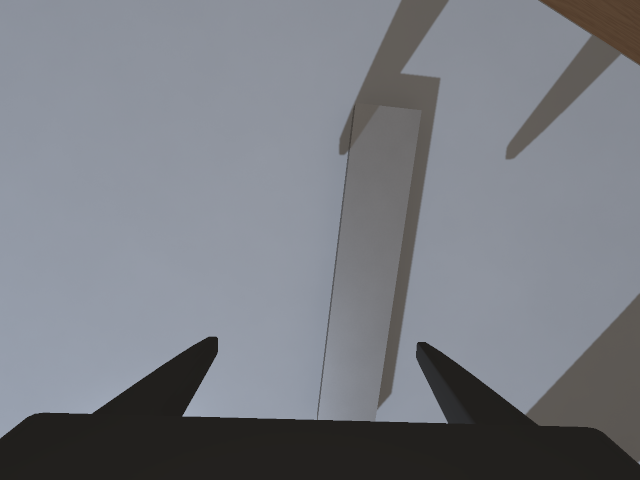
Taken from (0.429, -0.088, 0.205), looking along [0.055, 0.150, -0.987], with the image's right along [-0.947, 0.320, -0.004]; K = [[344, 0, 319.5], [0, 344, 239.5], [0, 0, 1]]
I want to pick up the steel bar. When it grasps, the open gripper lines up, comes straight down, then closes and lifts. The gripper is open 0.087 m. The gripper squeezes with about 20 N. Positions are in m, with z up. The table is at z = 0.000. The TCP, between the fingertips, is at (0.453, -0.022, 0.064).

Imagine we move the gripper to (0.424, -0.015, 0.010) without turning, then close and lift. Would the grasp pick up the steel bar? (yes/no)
yes

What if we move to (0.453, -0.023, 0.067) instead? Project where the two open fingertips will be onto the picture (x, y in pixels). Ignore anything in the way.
(214, 344) and (417, 350)

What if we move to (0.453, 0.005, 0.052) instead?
(245, 382) and (425, 386)
